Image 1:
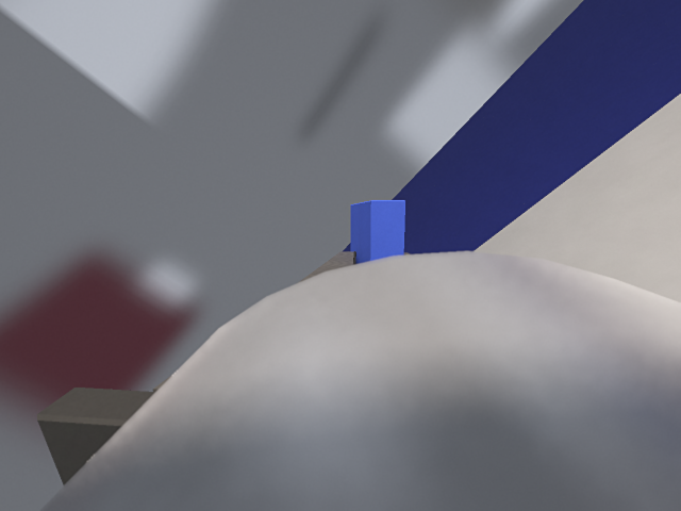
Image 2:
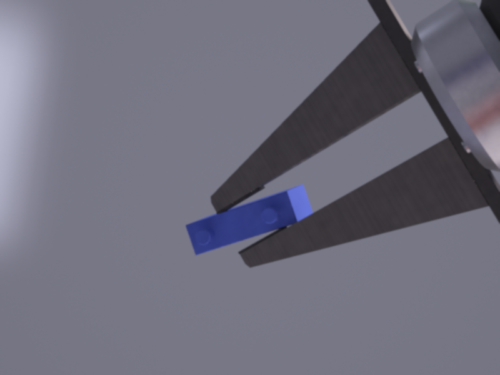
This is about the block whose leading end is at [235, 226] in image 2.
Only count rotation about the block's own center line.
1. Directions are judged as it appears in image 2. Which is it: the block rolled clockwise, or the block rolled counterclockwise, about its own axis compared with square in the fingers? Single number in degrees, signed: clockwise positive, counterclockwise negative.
11
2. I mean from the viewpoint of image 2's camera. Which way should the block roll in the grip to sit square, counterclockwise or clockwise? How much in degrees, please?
11° counterclockwise
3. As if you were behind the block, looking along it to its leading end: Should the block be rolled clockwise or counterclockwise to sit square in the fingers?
clockwise
